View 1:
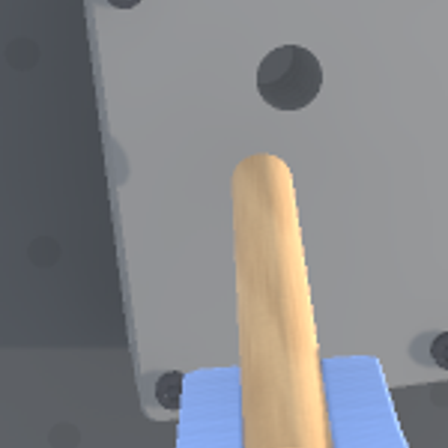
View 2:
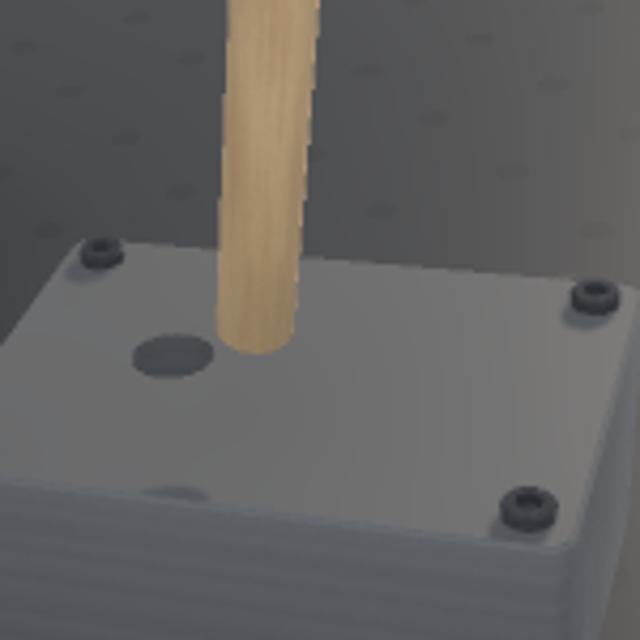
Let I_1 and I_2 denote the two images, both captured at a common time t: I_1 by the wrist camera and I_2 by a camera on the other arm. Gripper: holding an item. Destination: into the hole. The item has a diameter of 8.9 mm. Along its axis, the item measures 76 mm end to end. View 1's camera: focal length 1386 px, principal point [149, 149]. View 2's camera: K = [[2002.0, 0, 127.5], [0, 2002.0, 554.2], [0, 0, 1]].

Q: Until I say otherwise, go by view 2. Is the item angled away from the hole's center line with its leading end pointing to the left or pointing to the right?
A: Left
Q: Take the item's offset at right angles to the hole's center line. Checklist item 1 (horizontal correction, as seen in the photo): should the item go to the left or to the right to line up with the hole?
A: Left
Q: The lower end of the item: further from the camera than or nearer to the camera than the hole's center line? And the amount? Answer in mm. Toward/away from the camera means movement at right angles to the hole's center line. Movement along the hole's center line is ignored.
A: 11.1 mm nearer
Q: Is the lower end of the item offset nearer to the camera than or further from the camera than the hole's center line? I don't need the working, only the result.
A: Nearer
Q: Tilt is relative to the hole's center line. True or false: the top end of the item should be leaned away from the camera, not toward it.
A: True
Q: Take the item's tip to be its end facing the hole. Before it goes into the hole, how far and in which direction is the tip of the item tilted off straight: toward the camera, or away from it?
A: 10° away from the camera
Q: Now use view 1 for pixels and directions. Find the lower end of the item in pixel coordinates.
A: [261, 181]
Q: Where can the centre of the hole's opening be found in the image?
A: [289, 78]
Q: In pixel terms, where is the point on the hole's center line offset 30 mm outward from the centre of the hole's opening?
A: [330, 115]
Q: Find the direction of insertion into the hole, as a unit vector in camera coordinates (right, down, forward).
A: [-0.08, -0.21, 0.97]
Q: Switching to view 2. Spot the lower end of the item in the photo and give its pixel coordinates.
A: [254, 327]
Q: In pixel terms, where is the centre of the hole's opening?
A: [172, 355]
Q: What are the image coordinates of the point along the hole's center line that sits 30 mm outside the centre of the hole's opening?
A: [151, 127]
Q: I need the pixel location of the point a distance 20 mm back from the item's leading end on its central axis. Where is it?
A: [263, 183]
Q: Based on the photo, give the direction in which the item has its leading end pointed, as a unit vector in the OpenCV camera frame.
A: [0.00, 0.68, 0.73]
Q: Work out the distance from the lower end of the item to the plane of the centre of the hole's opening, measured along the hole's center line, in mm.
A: 9.6
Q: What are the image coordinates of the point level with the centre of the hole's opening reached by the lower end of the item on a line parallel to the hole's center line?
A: [259, 398]
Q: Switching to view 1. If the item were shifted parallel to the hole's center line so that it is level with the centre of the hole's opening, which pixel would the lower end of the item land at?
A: [251, 167]
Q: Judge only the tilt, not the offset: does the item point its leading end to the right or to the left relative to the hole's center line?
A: Right
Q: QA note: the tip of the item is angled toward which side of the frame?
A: Right
